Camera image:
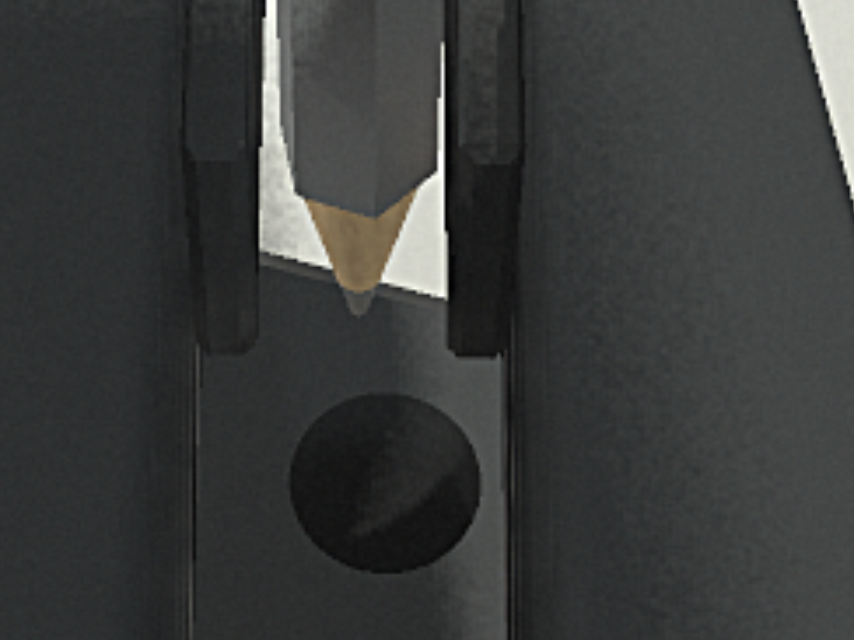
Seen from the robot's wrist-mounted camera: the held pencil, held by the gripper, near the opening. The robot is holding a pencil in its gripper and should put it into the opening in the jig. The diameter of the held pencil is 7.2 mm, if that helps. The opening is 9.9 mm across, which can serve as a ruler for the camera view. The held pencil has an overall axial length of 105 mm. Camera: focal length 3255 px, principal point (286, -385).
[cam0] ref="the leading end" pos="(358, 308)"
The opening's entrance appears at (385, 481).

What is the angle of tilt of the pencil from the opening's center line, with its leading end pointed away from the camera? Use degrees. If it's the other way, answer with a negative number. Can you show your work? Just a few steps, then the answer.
If it were straight, the pencil would be seen about 27° from end-on
It's seen about 29° from end-on
Its upper end leans 29 - 27 = 2° away from the camera, so its leading end points toward the camera
So: -2
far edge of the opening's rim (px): (386, 393)
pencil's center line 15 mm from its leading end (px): (358, 135)
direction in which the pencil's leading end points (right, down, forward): [0.02, 0.66, 0.75]
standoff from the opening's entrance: 19.5 mm
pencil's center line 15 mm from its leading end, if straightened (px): (359, 147)
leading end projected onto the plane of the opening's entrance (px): (358, 485)
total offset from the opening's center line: 1.4 mm
